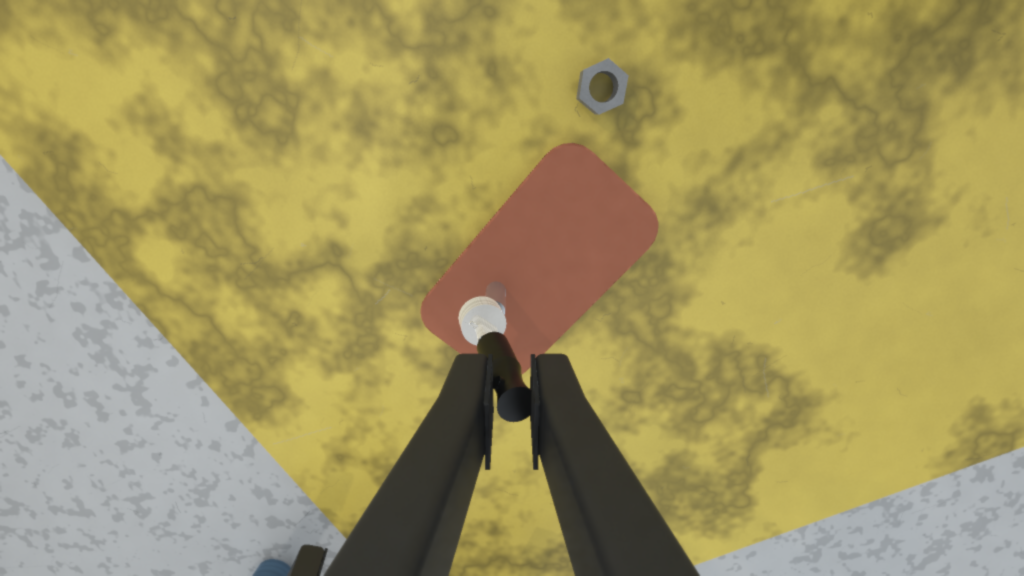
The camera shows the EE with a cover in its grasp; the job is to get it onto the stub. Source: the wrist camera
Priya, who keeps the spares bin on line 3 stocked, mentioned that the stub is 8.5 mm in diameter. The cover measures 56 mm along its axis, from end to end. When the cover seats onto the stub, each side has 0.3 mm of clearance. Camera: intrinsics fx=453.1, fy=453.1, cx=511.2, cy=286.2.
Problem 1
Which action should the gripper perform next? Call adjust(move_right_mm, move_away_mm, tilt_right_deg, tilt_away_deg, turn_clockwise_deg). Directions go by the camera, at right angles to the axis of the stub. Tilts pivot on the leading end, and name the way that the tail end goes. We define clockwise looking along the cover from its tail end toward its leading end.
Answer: adjust(4.9, -0.7, -13, 2, 0)

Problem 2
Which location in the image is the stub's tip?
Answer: (494, 311)

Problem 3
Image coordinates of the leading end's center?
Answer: (480, 316)

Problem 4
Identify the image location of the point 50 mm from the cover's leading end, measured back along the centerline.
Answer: (511, 390)

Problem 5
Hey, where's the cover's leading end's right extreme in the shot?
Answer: (501, 317)

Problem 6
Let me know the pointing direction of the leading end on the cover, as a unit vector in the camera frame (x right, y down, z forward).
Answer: [-0.23, -0.34, 0.91]

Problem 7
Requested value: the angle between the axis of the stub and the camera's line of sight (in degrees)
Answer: 23.8°

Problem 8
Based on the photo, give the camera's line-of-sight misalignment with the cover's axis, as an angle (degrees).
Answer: 26.0°

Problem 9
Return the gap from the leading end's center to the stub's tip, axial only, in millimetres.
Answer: 5 mm

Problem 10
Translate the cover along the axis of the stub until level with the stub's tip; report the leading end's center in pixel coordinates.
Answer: (481, 311)
